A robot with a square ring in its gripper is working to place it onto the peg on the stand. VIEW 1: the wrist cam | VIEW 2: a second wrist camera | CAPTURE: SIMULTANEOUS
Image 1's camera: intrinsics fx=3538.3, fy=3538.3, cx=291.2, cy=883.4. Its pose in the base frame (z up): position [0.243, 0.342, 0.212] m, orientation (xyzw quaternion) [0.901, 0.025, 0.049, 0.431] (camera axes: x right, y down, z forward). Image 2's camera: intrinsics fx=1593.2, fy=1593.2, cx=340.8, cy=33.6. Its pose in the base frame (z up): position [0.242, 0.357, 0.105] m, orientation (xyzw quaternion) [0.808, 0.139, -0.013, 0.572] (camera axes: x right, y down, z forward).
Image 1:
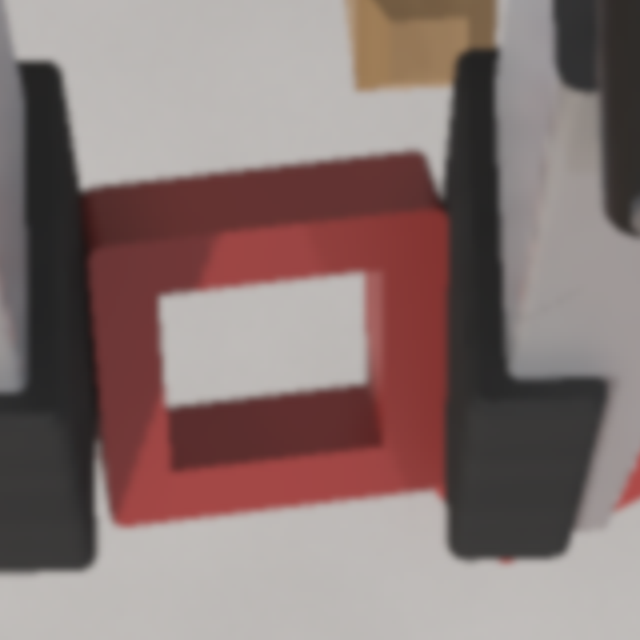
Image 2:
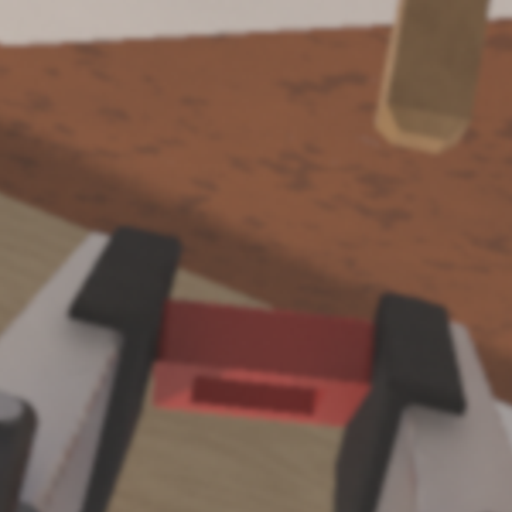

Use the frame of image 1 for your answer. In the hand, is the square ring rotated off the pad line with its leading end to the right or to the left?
Left
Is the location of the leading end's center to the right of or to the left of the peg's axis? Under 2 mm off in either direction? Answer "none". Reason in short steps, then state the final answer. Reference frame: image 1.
Leading end at (258, 309), peg at (429, 51)
Gap along the axis ≈ 18.9 mm
Pushed straight on, it lands at (236, 61)
Its miss has a component of 192.9 px to the left
Scale that way ≈ 19.34 px/mm
Offset = 192.9 / 19.34 = 10.0 mm
=> Left
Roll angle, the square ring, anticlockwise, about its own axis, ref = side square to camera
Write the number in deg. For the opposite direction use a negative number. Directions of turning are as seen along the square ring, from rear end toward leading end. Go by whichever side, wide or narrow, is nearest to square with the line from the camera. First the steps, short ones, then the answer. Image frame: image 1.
Across its leading end, its midline runs from (87, 329) to (427, 289)
Square to the camera, that would run from (91, 351) to (425, 266)
So it's rolled about 9° clockwise
=> -9
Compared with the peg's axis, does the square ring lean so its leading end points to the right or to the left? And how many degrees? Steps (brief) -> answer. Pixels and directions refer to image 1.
Leading end at (258, 309)
10 mm back along its center line: (290, 437)
If it were straight, that would be at (271, 454)
The difference has a component of 21.3 px to the right
At about 21.5 px/mm, that's 21.3 / 21.5 = 1.0 mm
Its rear end leans asin(1.0 / 10) = 6° that way, so its leading end points to the left
=> 6° left
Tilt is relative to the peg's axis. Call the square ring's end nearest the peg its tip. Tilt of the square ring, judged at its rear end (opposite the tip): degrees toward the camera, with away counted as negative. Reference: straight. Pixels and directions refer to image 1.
5°
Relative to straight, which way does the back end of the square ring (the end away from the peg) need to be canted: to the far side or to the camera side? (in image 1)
Far side
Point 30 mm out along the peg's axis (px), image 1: (487, 459)
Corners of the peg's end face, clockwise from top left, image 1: (390, 21), (469, 17), (467, 80), (389, 85)
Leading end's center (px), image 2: (262, 334)
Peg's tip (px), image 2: (418, 142)
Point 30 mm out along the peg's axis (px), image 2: (357, 495)
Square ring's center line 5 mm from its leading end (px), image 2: (256, 395)
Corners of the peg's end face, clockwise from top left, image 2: (399, 131), (445, 140), (437, 153), (392, 143)
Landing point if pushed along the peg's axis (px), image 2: (305, 118)
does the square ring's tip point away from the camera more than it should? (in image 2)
yes
